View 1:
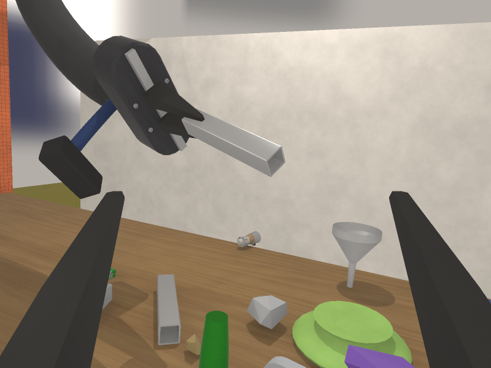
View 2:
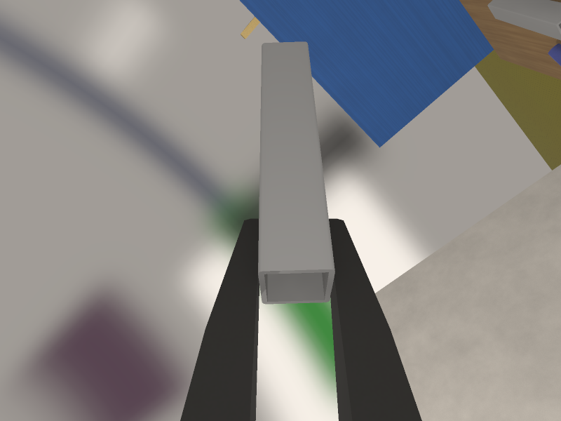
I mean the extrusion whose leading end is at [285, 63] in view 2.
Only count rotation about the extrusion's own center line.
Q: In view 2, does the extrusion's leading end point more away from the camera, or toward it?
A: away
